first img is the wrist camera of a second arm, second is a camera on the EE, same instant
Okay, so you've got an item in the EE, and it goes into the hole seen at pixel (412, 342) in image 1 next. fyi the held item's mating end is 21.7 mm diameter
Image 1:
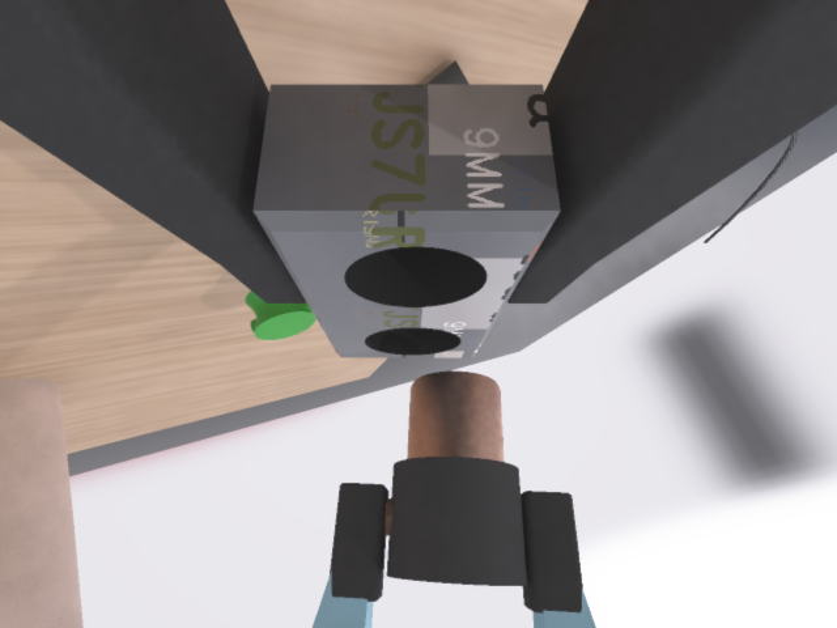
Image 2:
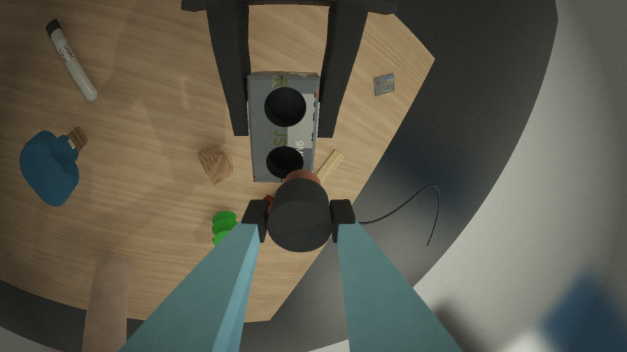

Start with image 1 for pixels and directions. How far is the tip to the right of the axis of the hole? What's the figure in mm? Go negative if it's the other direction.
10
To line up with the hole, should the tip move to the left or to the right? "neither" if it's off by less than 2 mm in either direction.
left
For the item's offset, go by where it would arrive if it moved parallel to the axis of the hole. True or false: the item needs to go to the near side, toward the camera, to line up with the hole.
True
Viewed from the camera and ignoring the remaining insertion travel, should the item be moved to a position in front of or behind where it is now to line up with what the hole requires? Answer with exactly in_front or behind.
in_front
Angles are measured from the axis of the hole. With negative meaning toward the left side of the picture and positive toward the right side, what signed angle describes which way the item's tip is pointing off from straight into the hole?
+2.3°
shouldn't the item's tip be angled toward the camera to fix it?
yes
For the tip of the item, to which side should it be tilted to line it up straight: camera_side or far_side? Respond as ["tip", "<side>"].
["tip", "camera_side"]
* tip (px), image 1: (454, 386)
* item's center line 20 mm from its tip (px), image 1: (455, 472)
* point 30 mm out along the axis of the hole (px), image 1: (413, 483)
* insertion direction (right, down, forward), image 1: [0.00, -0.94, 0.33]
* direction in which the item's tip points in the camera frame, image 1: [0.05, -0.88, 0.47]
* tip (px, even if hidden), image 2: (302, 185)
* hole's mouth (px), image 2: (284, 163)
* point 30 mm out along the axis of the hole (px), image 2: (281, 194)
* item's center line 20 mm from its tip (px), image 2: (301, 203)
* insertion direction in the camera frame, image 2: [-0.05, -0.54, 0.84]
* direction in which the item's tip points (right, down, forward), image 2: [0.00, -0.41, 0.91]
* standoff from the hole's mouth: 8 mm
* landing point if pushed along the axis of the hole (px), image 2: (301, 178)
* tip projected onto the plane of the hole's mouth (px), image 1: (453, 354)
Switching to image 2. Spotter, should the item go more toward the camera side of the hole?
Yes
